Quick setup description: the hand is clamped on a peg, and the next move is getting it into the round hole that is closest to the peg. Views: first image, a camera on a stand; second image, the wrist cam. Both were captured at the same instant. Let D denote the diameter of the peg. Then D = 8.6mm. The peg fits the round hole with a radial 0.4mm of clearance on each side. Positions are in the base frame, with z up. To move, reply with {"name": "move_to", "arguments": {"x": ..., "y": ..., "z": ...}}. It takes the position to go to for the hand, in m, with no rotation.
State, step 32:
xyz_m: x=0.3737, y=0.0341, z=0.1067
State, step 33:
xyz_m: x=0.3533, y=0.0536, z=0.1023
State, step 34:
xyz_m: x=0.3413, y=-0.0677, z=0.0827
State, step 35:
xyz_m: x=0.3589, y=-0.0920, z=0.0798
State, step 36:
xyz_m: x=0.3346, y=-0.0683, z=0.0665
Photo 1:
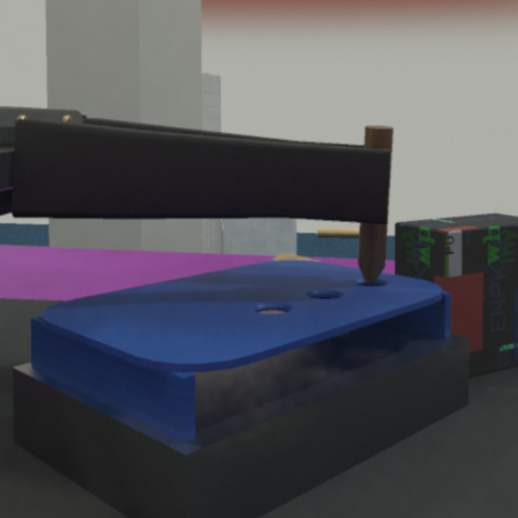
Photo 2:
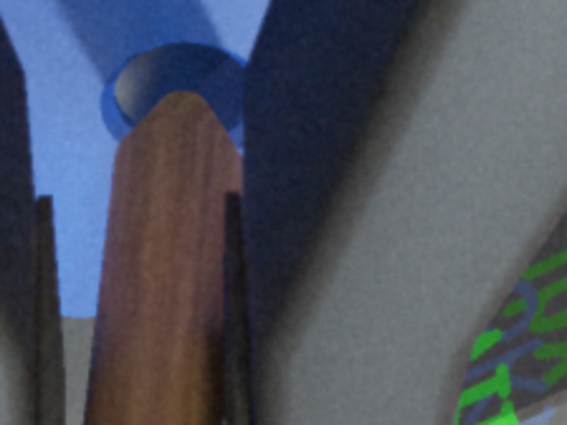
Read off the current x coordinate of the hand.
0.3346 m
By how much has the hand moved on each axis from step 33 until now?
x=-0.0187, y=-0.1219, z=-0.0358
